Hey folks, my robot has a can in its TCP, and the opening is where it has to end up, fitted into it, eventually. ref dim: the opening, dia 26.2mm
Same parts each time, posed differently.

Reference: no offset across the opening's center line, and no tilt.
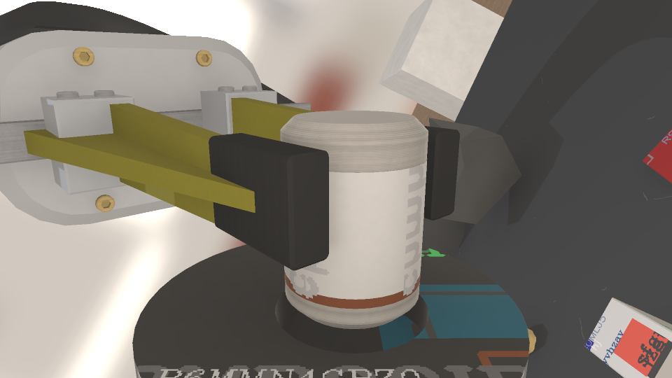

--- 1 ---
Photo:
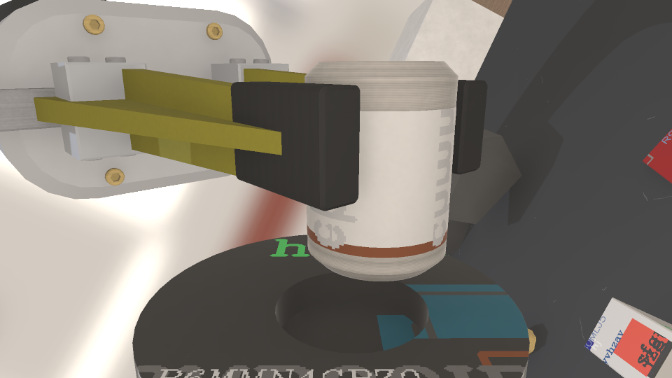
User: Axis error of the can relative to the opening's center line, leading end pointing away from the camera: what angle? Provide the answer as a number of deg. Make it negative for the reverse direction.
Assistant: -0.2
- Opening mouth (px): [351, 305]
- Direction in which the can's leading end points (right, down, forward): [0.00, 0.96, 0.26]
